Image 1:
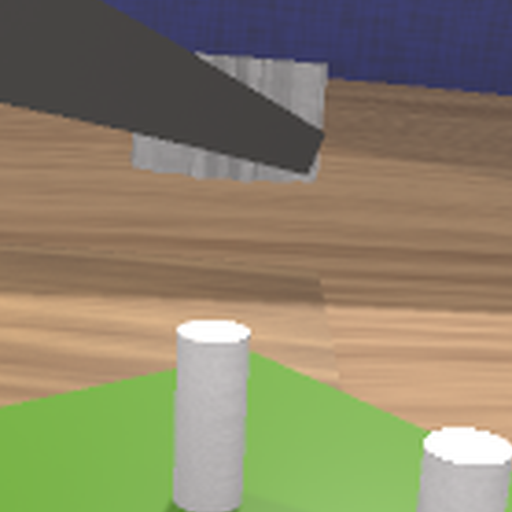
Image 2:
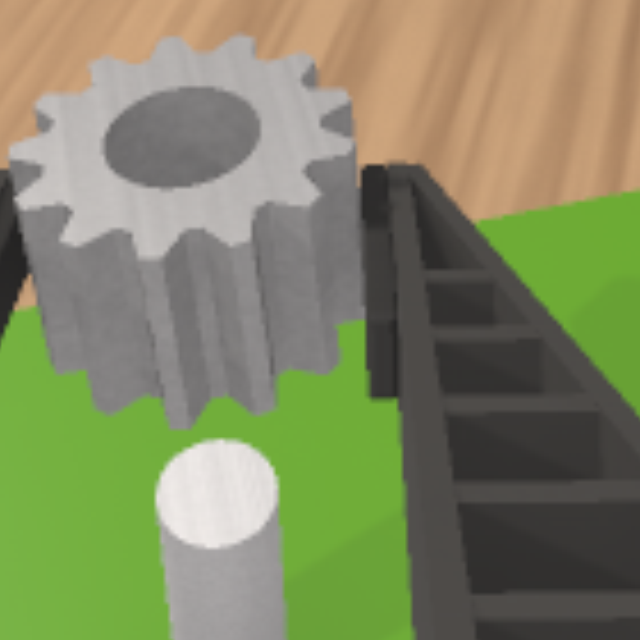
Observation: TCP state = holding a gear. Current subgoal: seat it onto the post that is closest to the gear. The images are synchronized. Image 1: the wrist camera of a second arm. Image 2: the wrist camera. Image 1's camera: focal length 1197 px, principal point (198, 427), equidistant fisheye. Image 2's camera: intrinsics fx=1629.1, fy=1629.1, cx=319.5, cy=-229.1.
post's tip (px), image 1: (213, 330)
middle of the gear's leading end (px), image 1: (223, 171)
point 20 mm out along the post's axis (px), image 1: (217, 207)
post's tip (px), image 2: (216, 492)
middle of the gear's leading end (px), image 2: (207, 296)
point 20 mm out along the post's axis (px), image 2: (203, 347)
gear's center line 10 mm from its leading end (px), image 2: (193, 206)
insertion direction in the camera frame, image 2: [0.03, 0.86, 0.50]
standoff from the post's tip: 25.8 mm
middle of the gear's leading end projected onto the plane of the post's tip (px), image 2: (223, 487)
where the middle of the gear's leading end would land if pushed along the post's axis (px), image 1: (217, 331)

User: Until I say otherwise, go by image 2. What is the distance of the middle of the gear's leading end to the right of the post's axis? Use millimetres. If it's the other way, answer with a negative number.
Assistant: +0.7

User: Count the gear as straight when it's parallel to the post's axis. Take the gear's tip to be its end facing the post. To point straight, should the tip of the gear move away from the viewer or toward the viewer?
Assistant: away

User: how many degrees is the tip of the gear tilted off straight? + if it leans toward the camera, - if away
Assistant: +5°

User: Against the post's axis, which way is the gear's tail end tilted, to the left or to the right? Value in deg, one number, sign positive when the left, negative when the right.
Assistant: +3
